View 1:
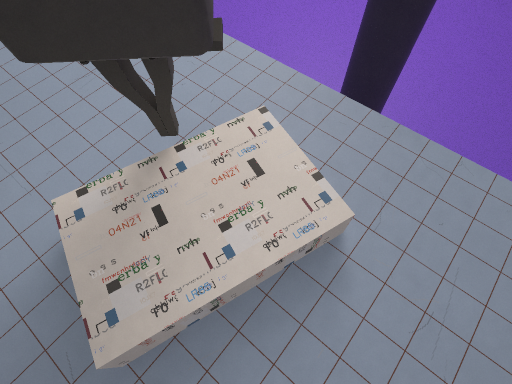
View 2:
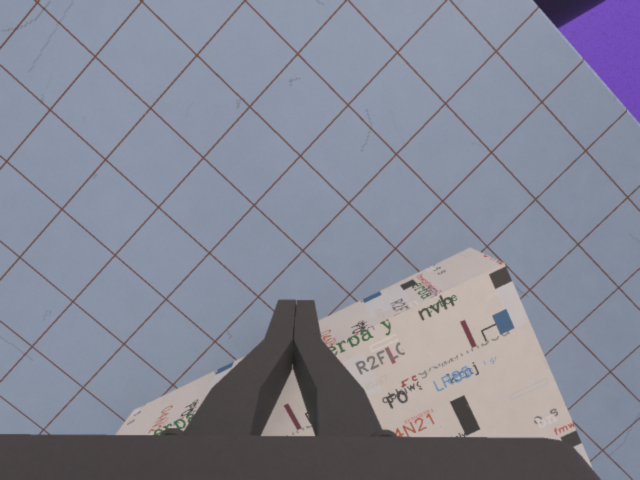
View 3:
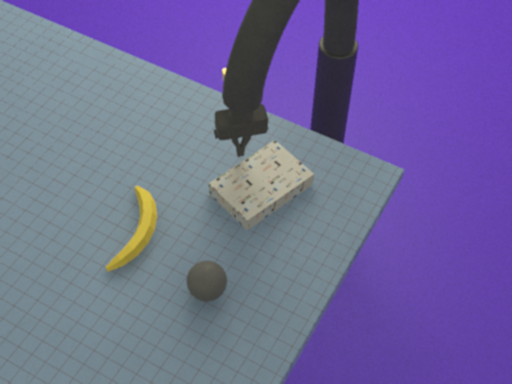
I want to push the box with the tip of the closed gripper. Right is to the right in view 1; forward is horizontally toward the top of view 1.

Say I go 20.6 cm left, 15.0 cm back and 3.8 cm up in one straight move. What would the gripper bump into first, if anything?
Nothing
